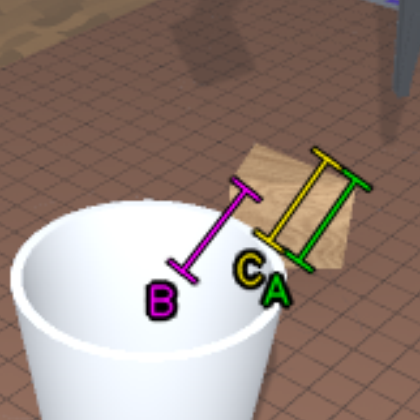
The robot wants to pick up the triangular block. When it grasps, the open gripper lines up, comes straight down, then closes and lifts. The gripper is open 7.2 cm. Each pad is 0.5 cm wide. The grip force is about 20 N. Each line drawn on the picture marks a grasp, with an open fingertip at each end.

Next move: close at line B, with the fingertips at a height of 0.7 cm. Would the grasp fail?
Yes
